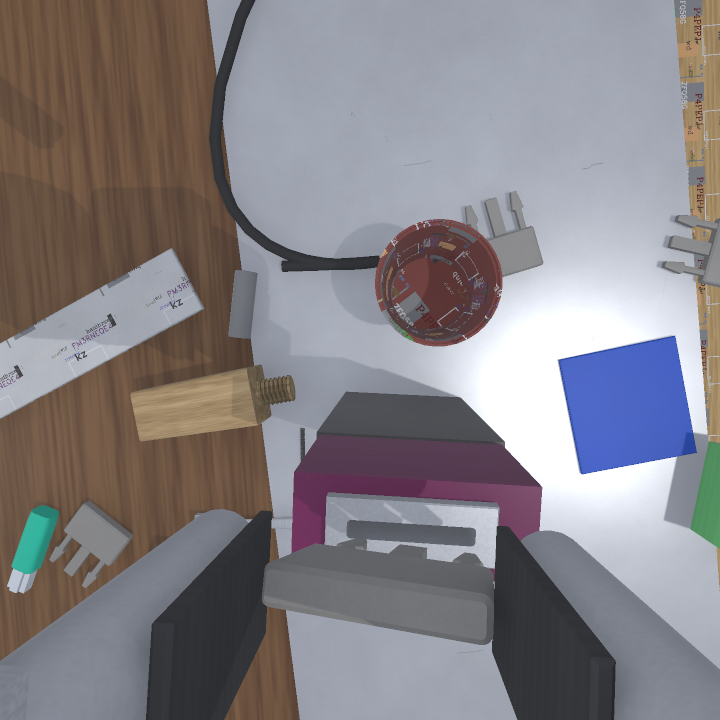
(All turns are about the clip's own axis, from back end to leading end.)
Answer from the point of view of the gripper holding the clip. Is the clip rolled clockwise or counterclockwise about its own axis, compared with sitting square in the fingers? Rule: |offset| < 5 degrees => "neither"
neither
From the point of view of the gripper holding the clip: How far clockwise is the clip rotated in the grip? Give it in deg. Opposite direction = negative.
2
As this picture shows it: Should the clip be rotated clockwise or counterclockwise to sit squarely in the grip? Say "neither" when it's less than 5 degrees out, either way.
neither
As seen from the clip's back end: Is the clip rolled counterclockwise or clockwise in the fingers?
Clockwise
